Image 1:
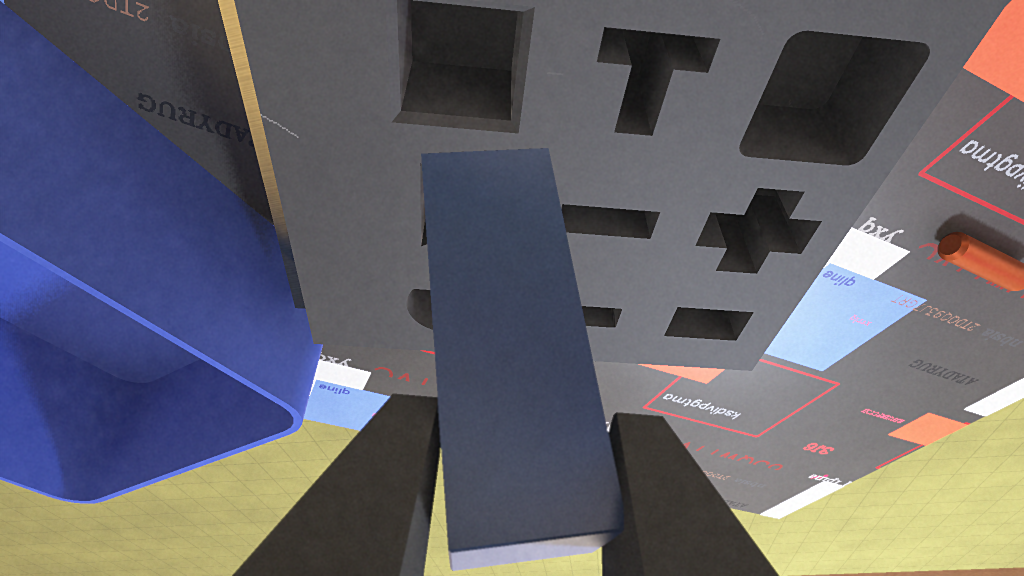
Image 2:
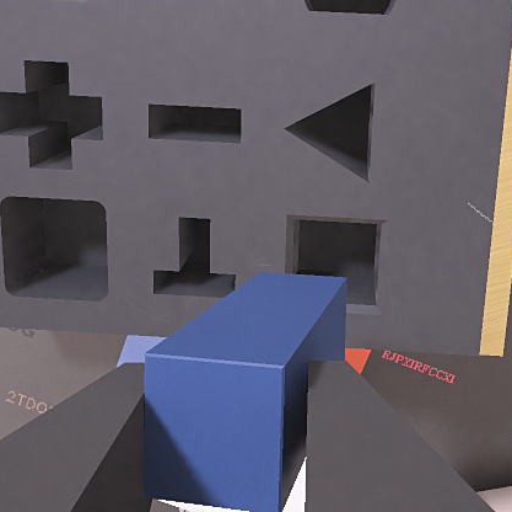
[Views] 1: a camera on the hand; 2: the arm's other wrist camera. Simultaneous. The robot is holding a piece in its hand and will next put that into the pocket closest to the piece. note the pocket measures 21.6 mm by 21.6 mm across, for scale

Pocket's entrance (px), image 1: (457,69)
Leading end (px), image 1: (483,190)
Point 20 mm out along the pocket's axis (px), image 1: (449,131)
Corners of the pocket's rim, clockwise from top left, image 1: (395,2), (523,15), (510,125), (399,115)
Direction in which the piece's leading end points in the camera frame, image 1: [-0.13, -0.86, 0.50]
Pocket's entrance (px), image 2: (335,265)
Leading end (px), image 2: (302,318)
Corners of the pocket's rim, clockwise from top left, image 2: (293,221), (381,226), (376,308), (290,303)
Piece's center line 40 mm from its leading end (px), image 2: (237,400)
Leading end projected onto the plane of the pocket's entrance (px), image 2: (312,257)
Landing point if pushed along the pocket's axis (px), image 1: (489,81)
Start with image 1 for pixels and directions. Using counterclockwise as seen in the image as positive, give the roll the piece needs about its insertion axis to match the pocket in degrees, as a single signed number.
-2
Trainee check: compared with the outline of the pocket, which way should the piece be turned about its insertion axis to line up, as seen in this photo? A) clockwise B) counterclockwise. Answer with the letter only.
A
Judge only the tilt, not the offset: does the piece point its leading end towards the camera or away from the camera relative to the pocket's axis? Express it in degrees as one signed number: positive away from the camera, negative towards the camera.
-11
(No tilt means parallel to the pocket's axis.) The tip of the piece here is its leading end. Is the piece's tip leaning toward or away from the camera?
It's leaning toward the camera.
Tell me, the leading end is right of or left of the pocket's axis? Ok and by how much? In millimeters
Right, 5.9 mm
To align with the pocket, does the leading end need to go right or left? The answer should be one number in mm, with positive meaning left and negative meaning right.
5.9
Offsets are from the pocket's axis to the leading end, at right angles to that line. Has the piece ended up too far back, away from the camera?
Yes
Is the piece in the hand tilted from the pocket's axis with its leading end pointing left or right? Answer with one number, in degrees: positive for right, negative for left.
-9
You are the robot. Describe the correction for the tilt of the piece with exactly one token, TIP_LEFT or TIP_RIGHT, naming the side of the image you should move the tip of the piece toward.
TIP_RIGHT
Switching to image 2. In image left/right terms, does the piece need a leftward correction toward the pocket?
No
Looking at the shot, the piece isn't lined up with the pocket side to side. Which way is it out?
Left
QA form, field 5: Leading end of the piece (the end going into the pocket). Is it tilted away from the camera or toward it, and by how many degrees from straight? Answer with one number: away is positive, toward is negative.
11°
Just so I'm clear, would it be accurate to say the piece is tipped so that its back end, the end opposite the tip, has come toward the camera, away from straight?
Yes
